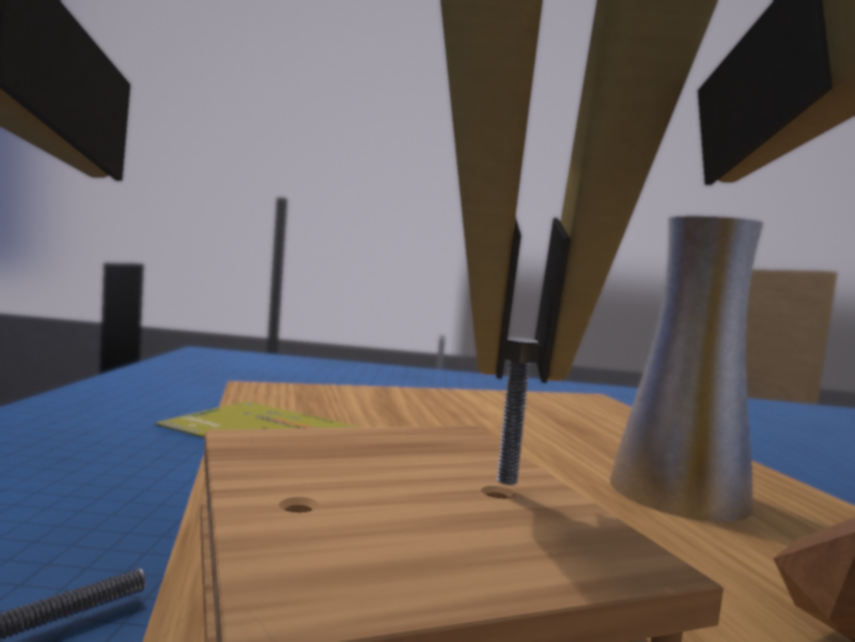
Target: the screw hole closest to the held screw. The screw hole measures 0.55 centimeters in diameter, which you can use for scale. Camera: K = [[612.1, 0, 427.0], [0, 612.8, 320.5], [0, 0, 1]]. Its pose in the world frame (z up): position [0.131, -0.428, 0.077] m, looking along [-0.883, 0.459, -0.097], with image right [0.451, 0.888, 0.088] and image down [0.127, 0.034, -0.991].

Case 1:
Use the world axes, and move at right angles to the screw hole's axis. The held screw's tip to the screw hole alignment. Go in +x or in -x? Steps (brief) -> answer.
Move right ≈ -1.7 mm, along [0.59, 0.81, 0.00]
Move away from the camera ≈ -0.3 mm, along [-0.81, 0.59, 0.00]
x: -1.7 × 0.59 + -0.3 × -0.81 = -0.8 mm
Answer: -x
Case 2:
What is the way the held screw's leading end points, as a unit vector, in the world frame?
[0.00, 0.00, -1.00]
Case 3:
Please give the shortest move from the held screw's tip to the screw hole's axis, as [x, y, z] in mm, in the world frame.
[-0.8, -1.5, 0.0]
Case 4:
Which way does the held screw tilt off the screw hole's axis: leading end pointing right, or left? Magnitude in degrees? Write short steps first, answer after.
Leading end at (506, 482)
30 mm back along its center line: (520, 350)
If it were straight, that would be at (520, 350)
The difference has a component of 0.0 px right
At about 4.58 px/mm, that's 0.0 / 4.58 = 0.0 mm
Its rear end leans asin(0.0 / 30) = 0° that way
Answer: 0°
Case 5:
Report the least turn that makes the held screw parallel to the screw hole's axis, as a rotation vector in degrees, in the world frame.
[0, 0, 0]
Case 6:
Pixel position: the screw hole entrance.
(498, 492)
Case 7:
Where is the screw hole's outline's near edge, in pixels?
(497, 496)
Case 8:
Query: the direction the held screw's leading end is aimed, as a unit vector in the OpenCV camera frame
[-0.09, 0.99, 0.10]
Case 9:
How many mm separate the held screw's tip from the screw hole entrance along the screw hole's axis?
2.5 mm
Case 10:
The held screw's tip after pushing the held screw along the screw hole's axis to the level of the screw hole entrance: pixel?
(505, 492)
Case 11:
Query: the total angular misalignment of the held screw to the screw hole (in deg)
0°
